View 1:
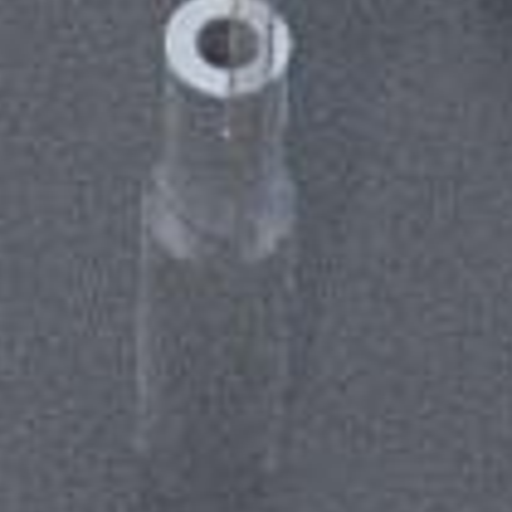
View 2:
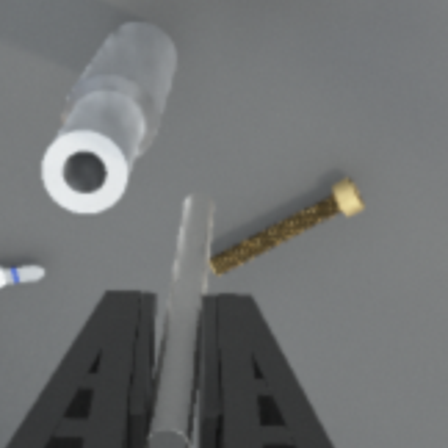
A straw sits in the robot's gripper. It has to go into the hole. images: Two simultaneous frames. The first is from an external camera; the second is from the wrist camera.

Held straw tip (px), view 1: (246, 135)
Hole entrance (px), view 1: (227, 43)
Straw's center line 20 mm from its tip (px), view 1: (251, 37)
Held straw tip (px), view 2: (199, 206)
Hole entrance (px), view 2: (84, 172)
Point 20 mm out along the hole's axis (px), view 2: (66, 210)
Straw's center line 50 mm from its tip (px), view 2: (181, 341)
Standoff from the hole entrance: 12 mm
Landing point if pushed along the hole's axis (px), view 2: (201, 184)
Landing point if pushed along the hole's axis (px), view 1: (243, 188)
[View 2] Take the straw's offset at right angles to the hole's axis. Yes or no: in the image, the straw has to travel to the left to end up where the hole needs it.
Yes
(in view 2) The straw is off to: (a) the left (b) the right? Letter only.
b
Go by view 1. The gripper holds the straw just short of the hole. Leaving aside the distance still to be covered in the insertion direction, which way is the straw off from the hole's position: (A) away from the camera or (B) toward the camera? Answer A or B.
B
